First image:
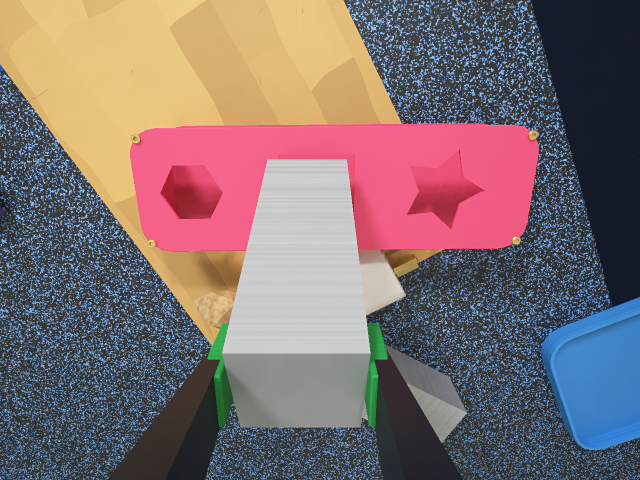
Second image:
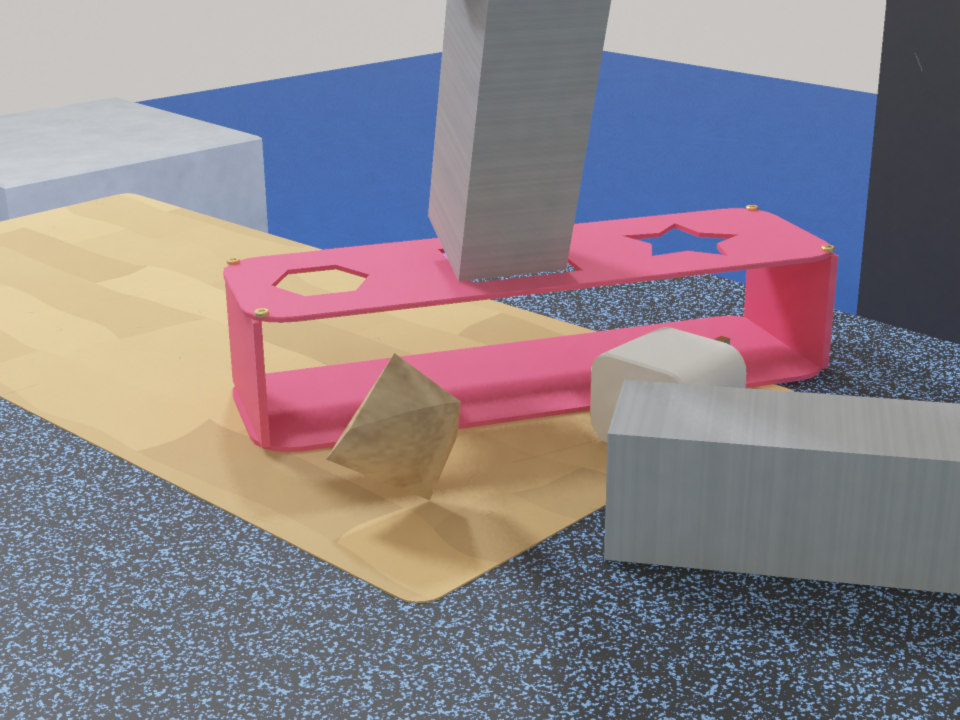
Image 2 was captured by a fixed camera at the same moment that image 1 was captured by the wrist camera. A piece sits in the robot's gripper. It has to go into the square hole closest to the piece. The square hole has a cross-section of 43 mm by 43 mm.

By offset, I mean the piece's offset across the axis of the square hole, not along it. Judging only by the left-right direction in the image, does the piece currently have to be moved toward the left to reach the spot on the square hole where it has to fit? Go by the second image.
No
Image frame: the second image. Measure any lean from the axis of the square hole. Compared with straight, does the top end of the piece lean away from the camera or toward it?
toward
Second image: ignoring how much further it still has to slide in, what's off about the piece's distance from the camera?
it's too close
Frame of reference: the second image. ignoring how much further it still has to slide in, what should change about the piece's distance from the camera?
make it farther
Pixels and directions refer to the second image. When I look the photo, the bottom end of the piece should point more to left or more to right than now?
right
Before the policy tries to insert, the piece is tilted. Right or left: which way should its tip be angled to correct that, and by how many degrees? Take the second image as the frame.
Right, 6 degrees
